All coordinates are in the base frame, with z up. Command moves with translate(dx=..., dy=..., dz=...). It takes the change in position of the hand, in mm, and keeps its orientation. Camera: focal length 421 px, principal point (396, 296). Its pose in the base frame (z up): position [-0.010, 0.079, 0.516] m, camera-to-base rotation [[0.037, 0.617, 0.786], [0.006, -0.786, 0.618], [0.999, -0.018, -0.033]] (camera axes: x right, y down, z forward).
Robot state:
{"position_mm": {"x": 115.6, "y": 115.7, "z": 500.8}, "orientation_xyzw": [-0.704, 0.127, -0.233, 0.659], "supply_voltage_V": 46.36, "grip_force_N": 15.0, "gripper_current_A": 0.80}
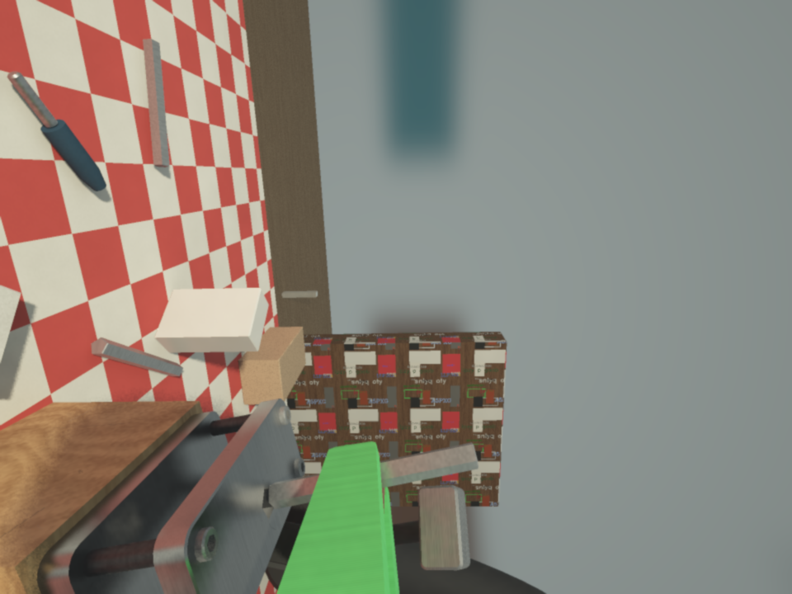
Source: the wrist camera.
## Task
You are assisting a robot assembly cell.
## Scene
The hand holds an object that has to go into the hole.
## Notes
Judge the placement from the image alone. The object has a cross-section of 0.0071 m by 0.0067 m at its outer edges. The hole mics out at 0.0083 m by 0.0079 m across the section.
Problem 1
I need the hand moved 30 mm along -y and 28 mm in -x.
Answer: translate(dx=-28.0, dy=-30.0, dz=0.0)
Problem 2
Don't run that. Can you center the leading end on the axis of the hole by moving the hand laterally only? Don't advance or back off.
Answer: translate(dx=-1.9, dy=-2.0, dz=0.0)
